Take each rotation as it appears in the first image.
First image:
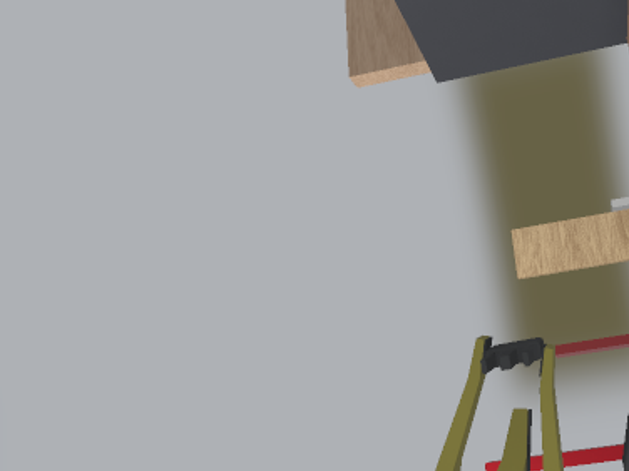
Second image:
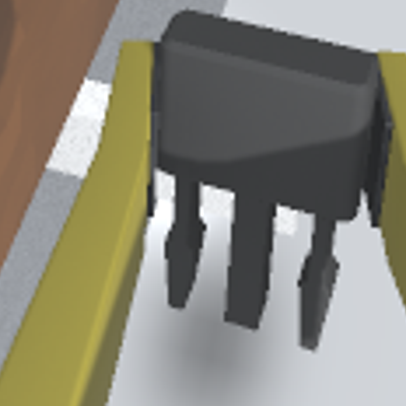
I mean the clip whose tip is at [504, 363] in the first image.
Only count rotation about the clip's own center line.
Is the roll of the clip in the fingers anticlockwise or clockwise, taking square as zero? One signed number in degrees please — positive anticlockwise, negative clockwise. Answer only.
18

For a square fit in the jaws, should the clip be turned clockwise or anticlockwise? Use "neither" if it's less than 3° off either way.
Clockwise

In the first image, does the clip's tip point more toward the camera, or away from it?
Toward
